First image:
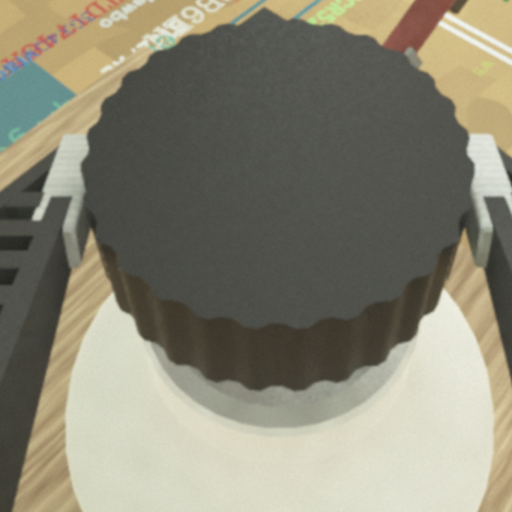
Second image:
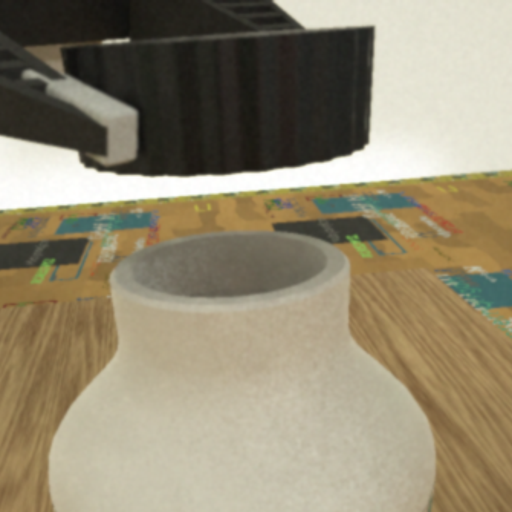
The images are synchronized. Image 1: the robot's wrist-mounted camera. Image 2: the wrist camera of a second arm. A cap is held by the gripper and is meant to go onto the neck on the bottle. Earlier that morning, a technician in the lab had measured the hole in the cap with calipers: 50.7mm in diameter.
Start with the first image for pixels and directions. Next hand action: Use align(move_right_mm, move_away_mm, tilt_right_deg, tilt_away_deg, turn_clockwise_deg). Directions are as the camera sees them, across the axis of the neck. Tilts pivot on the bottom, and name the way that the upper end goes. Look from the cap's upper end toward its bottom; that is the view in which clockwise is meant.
align(0.4, -0.1, 0, 0, 0)

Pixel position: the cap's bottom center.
(277, 223)

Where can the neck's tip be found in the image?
(280, 293)

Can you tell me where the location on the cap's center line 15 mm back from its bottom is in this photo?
(277, 164)

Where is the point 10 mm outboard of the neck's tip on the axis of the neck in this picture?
(280, 263)

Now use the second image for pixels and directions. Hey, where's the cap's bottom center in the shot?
(223, 148)

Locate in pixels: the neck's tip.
(228, 262)

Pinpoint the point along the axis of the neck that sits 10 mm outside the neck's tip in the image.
(225, 212)

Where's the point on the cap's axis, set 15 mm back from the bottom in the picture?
(218, 57)

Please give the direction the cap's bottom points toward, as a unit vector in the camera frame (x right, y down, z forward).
[0.06, 0.85, 0.52]

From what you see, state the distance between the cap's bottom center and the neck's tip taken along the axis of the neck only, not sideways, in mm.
21.9 mm

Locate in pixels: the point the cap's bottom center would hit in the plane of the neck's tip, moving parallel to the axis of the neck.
(230, 261)

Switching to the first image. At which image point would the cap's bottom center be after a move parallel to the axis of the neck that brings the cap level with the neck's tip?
(277, 293)
